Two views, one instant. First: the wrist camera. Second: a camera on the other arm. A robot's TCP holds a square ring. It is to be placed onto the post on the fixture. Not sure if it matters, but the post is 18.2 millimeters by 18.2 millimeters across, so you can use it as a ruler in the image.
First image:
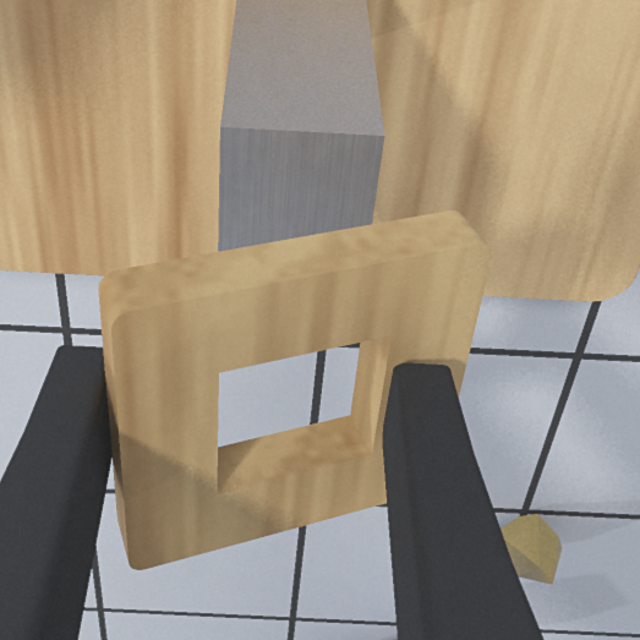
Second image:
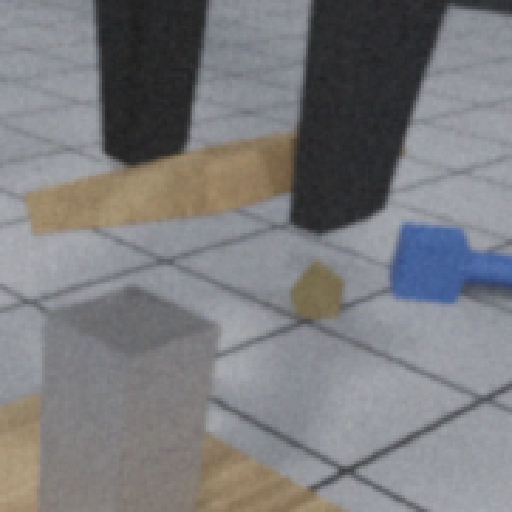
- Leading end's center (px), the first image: [281, 376]
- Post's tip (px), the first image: [297, 198]
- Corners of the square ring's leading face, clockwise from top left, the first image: [96, 271], [464, 206], [414, 451], [117, 528]
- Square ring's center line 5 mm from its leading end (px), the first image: [297, 408]
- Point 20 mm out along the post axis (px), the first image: [296, 315]
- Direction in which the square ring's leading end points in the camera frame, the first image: [-0.33, -0.57, 0.75]
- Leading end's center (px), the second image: [212, 197]
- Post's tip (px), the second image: [132, 318]
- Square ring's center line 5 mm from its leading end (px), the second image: [207, 162]
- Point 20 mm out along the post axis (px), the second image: [145, 182]
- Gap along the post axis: 15.7 mm
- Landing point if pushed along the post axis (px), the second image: [199, 299]
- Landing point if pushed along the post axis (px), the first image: [283, 283]
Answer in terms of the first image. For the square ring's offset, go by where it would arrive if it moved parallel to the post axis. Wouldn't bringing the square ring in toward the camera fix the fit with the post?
Yes
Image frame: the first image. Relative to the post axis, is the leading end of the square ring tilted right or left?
Left
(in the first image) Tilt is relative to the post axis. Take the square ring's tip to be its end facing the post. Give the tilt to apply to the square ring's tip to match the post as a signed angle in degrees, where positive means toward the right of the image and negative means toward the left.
+20.8°
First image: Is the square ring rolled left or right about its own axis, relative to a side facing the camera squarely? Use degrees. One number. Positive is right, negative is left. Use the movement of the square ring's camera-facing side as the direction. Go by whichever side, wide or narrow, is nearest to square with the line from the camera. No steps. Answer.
21.2
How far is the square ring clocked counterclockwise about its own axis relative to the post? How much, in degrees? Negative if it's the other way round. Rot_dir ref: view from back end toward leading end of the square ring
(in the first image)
0.0
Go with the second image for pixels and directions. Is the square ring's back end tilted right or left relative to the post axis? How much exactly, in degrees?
Left, 16.0 degrees
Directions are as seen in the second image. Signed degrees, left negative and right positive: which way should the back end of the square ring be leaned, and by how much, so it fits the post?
+16.0°
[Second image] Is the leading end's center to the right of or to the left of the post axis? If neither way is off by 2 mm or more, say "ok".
Right
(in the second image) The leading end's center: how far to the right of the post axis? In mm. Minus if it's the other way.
9.5
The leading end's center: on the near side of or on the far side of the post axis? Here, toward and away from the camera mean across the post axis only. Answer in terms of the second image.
Far side
